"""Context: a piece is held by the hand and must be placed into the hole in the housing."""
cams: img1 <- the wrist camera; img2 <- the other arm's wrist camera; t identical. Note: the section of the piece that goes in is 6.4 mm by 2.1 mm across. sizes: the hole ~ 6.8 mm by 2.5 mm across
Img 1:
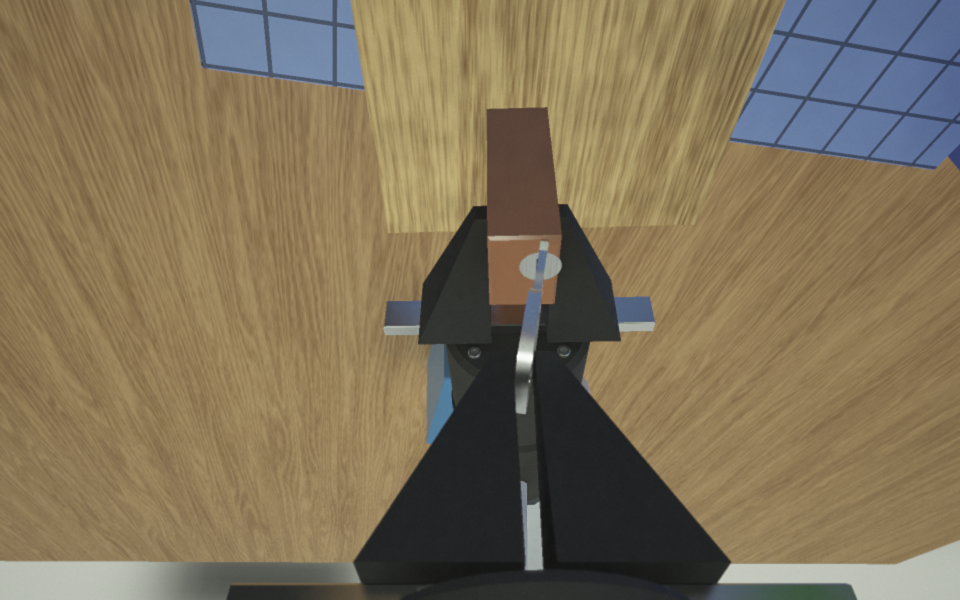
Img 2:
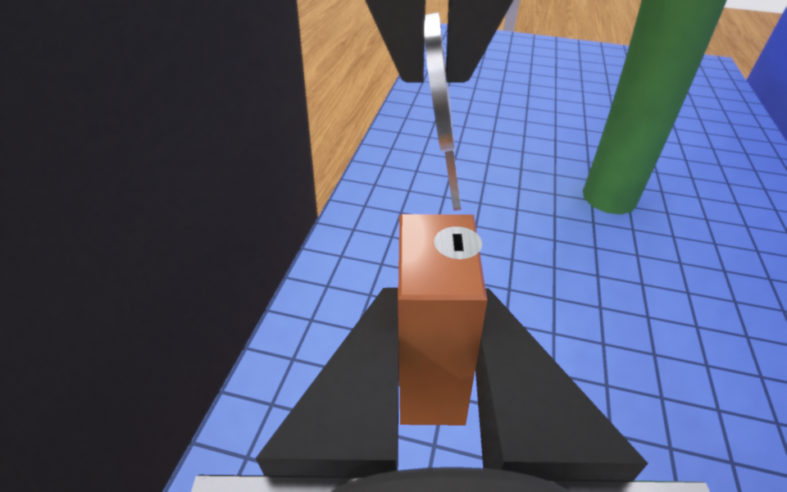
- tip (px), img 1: [545, 241]
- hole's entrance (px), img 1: [540, 266]
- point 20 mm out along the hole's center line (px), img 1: [544, 321]
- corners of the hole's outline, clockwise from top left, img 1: [536, 258], [545, 258], [544, 273], [535, 274]
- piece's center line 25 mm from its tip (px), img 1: [533, 313]
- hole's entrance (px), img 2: [458, 242]
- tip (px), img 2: [457, 208]
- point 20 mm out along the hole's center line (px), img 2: [464, 179]
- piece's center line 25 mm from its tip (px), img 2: [446, 129]
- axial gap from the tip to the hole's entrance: 1.5 mm
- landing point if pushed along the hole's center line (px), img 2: [456, 212]
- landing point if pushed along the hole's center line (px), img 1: [544, 237]
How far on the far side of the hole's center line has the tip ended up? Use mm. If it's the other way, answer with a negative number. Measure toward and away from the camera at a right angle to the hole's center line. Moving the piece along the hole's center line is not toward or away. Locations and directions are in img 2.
12.3
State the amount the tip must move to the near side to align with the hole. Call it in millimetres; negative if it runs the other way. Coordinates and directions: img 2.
12.3
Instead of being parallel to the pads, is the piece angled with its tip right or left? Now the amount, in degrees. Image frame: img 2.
10.1 degrees right
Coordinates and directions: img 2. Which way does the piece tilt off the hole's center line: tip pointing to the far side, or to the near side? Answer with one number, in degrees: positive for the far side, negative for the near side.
1.8
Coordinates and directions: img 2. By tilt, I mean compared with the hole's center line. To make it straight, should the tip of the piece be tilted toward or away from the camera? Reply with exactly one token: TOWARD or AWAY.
TOWARD
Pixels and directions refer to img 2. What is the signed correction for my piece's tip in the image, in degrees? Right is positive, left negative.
-10.0°
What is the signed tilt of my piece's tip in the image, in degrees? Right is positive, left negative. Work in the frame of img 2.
10.0°
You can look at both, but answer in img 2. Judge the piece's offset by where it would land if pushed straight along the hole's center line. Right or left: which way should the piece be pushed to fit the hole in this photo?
It should be pushed to the right.
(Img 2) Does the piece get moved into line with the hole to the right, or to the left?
right
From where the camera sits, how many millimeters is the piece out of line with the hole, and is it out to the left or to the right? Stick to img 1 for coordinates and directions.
1.9 mm, to the right
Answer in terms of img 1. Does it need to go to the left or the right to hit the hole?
left
